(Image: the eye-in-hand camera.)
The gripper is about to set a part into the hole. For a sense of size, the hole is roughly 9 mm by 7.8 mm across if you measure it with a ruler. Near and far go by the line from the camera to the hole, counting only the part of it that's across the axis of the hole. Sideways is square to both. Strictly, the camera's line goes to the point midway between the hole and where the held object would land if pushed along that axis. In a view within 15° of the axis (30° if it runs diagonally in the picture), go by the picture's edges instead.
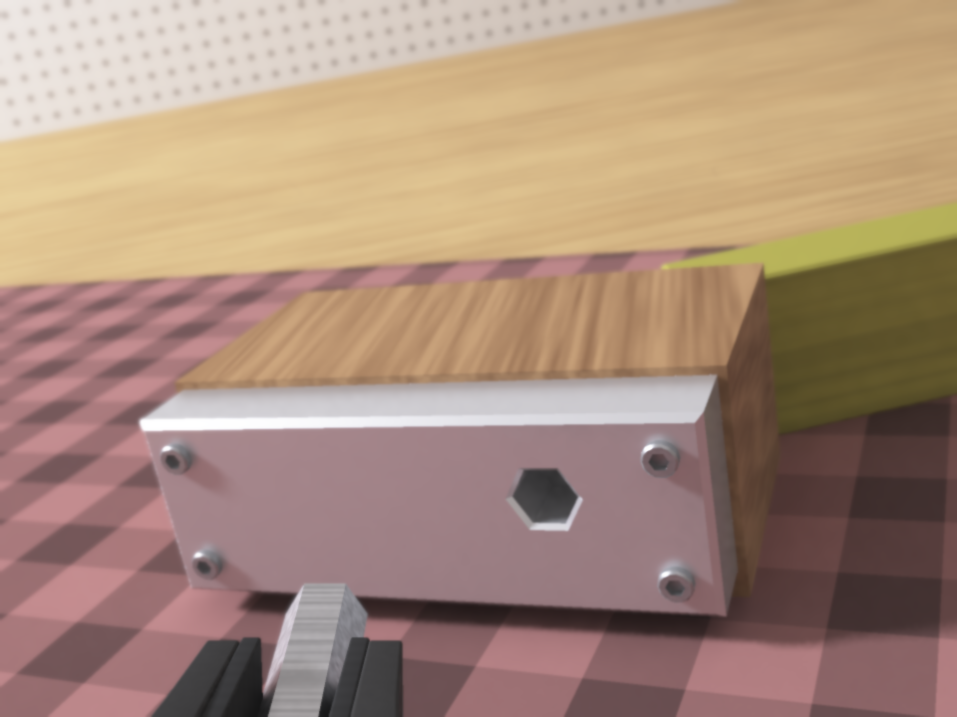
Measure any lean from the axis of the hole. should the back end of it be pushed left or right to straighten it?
left
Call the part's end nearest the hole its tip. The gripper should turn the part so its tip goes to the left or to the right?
So the tip goes to the right.
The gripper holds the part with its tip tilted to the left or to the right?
The tip is tilted to the left.
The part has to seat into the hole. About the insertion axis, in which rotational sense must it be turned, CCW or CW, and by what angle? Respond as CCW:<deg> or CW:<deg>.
CCW:9.9
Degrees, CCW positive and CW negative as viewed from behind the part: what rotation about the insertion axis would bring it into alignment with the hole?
9.9°
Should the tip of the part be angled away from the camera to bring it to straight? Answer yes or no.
no
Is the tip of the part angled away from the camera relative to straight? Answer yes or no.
yes
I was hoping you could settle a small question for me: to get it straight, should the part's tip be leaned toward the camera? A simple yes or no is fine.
Yes
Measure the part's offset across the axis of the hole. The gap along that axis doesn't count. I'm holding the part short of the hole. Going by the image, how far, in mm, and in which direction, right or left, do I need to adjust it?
13.5 mm, right
